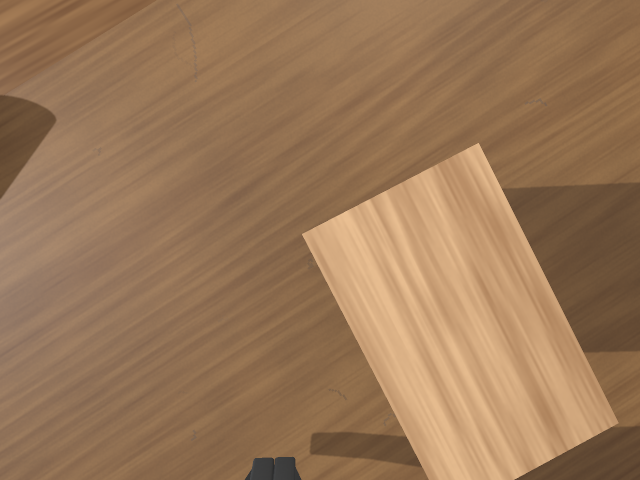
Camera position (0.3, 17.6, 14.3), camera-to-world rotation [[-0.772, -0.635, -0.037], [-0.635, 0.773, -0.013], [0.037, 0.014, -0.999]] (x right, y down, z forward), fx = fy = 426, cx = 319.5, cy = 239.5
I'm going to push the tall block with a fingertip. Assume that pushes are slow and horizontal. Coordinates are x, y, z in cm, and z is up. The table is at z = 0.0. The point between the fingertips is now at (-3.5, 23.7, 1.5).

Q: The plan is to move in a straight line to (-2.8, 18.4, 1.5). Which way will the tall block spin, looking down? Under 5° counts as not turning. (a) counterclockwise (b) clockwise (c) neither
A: a

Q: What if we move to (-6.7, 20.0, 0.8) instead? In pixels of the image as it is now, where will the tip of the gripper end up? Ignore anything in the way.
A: (424, 429)
